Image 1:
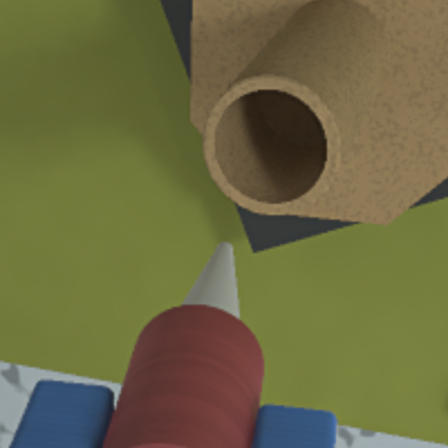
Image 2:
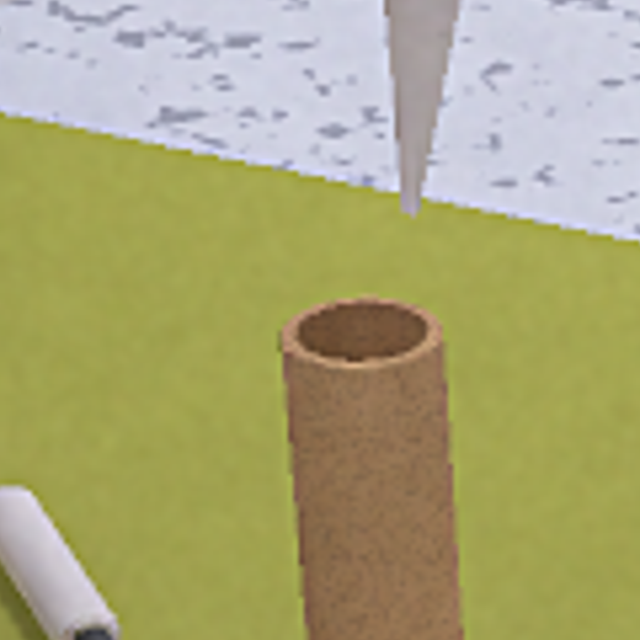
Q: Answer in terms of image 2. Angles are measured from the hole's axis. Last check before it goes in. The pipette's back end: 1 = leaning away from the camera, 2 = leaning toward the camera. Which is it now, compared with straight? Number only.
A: 1

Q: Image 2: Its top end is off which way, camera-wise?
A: Away from the camera.

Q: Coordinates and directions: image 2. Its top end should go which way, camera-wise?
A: Toward the camera.

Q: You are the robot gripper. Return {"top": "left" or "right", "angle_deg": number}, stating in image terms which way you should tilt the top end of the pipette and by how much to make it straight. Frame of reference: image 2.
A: {"top": "left", "angle_deg": 7}

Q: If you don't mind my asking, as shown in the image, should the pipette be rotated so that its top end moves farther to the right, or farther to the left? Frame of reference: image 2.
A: Its top end should move 7° farther to the left.

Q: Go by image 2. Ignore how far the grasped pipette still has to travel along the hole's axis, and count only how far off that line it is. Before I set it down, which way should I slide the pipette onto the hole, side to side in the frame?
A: Left

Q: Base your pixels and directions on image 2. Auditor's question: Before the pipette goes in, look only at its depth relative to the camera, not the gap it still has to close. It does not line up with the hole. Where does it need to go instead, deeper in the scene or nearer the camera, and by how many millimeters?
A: Deeper in the scene, 7 mm
